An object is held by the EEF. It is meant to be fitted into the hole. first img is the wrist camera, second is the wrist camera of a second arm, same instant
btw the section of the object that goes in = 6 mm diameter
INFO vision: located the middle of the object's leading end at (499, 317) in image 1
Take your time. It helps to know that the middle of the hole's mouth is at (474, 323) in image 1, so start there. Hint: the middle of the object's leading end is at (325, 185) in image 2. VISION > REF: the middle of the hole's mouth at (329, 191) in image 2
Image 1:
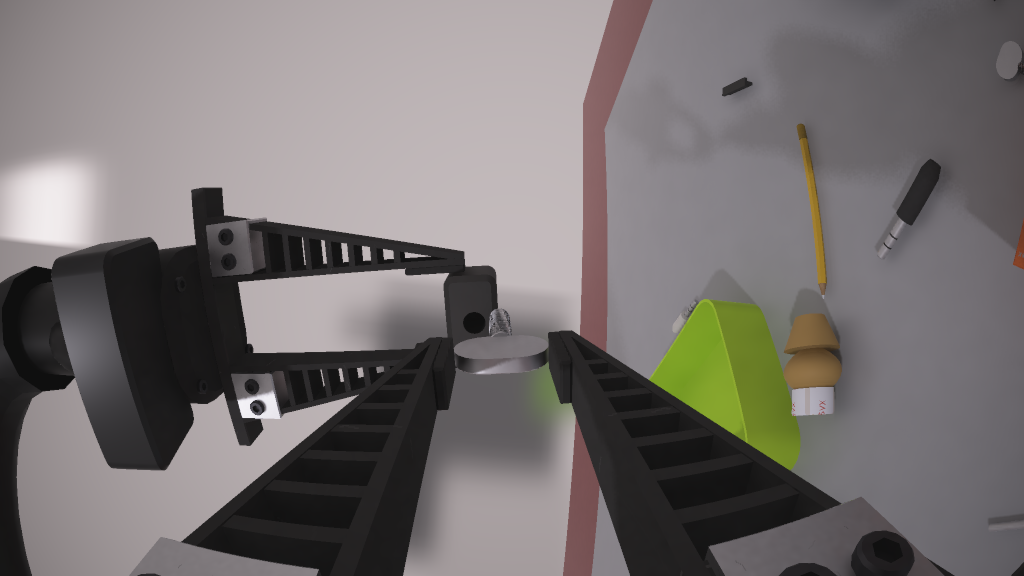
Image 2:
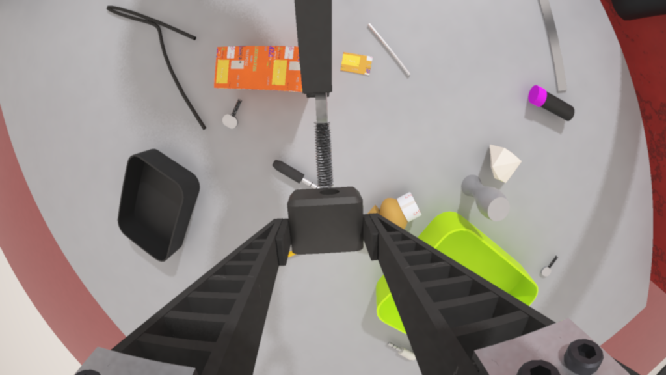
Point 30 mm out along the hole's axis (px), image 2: (325, 100)
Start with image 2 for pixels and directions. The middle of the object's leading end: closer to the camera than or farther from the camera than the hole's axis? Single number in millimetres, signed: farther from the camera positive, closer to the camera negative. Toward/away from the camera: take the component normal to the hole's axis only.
7
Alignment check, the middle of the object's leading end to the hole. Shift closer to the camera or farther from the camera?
Closer
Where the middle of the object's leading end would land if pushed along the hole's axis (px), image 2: (325, 186)
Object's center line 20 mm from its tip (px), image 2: (322, 129)
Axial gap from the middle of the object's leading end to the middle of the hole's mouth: 0 mm
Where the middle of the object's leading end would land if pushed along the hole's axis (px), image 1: (499, 317)
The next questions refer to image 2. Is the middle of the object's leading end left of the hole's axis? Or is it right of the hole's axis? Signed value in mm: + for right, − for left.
-1
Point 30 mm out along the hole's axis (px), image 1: (468, 360)
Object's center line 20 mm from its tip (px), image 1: (500, 339)
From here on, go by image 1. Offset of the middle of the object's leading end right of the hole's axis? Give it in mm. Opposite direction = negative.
7
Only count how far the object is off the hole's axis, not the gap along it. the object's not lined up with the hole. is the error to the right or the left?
to the right
